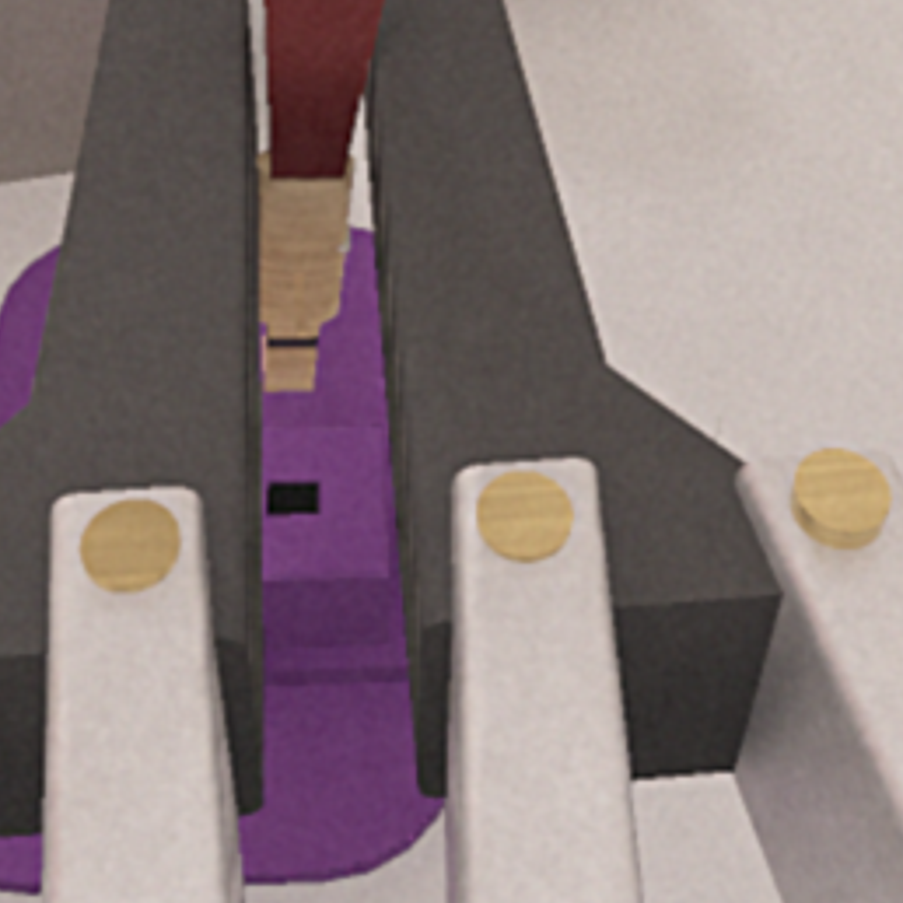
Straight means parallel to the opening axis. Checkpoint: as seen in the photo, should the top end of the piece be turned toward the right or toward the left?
left

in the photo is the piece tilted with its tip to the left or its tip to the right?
left

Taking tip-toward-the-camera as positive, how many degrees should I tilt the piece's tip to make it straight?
6 degrees

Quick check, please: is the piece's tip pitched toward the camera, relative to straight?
No

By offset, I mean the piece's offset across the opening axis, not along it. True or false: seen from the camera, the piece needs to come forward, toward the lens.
True

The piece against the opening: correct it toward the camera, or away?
toward the camera
